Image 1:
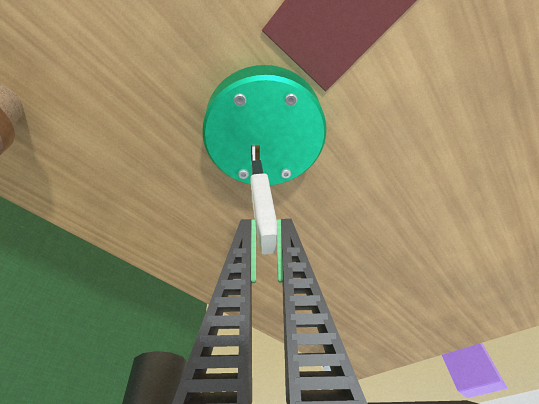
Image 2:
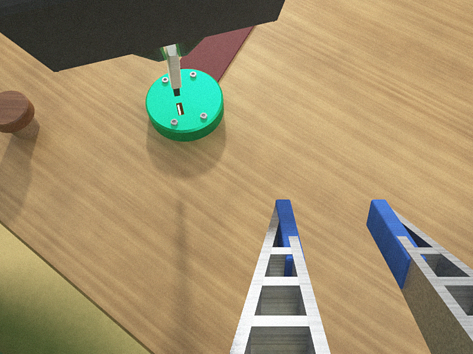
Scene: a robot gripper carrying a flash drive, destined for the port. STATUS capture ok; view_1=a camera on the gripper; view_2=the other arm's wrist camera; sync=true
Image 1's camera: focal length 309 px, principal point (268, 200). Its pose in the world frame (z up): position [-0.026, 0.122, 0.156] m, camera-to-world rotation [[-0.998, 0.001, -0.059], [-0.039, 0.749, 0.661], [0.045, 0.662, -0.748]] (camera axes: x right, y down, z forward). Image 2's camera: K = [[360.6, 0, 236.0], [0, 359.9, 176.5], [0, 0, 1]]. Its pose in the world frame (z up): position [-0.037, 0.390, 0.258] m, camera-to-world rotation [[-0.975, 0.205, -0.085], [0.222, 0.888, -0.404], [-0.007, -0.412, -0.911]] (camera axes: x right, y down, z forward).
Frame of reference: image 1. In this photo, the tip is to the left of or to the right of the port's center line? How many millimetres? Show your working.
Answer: Tip at (256, 169), port at (255, 155)
Gap along the axis ≈ 19.1 mm
Pushed straight in, it lands at (256, 148)
Its miss has a component of 0.7 px to the right
Scale that way ≈ 1.88 px/mm
Offset = 0.7 / 1.88 = 0.4 mm
So: 0.4 mm right
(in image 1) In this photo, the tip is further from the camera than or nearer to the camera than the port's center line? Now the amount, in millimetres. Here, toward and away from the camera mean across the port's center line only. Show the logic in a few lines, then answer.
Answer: Image 1: tip at (256, 169), port at (255, 155)
Image 2: tip at (175, 89), port at (180, 108)
Let g be the gap along the axis, d the offset away from image 1's camera, and s the offset to the right in image 1
s ≈ 0.4 mm
In image 1 it looks 7.1 mm out along the axis: 0.55 g + 0.84 d = 7.1
In image 2 it looks 14.5 mm out along the axis: 0.59 g - 0.81 d - 0.01 s = 14.5
Solving: g = 19.1 mm, d = -4.0 mm
So: 4.0 mm nearer
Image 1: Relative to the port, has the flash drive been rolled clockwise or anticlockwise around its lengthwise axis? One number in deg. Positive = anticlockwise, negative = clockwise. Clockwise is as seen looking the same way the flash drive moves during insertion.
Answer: 1
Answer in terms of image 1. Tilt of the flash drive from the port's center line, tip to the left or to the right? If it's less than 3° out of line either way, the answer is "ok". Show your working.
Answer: Tip at (256, 169)
30 mm back along its center line: (264, 215)
If it were straight, that would be at (257, 213)
The difference has a component of 6.4 px to the right
At about 2.43 px/mm, that's 6.4 / 2.43 = 2.6 mm
Its tail end leans asin(2.6 / 30) = 5° that way, so its tip points to the left
So: left
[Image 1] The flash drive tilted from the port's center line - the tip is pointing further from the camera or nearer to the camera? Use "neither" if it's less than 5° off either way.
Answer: neither
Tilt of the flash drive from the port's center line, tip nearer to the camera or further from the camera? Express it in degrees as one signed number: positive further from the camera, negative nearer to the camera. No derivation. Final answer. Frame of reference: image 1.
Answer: -3
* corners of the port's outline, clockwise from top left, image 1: (250, 145), (259, 144), (260, 164), (251, 164)
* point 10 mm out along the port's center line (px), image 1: (255, 165)
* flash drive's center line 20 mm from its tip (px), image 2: (174, 73)
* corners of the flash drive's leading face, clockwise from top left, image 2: (171, 84), (177, 83), (180, 95), (174, 96)
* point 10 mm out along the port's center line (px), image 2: (178, 101)
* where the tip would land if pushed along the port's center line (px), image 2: (179, 104)
